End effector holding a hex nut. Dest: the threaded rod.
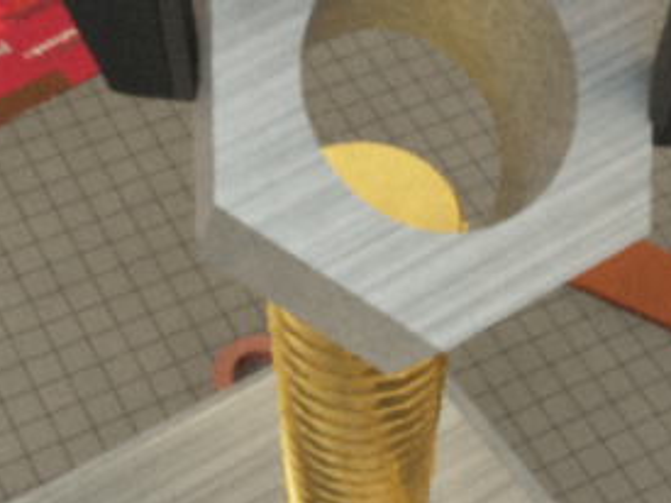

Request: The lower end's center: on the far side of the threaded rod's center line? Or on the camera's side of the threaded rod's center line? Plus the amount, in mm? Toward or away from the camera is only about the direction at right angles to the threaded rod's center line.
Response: 3.7 mm to the camera's side

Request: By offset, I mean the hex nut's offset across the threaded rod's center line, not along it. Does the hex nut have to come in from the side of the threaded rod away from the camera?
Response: No

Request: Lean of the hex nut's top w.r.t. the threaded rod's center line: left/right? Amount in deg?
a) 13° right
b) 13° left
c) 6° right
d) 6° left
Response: a

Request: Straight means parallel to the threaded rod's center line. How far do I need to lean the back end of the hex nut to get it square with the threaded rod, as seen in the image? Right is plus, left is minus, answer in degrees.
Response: -13°

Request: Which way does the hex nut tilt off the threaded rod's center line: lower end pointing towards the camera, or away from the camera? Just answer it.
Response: Away

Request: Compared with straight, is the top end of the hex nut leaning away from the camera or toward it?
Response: Toward

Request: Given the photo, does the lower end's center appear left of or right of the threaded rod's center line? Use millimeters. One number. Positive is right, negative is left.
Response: 2.2

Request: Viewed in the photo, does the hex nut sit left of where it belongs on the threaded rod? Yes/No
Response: No

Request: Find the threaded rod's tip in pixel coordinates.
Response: (364, 215)

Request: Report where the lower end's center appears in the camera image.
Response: (386, 154)

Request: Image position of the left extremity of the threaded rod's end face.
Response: (267, 210)

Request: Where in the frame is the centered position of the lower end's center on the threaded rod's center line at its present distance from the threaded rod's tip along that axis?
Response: (366, 125)

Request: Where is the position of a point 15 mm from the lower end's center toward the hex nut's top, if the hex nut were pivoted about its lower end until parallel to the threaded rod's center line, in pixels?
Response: (392, 28)
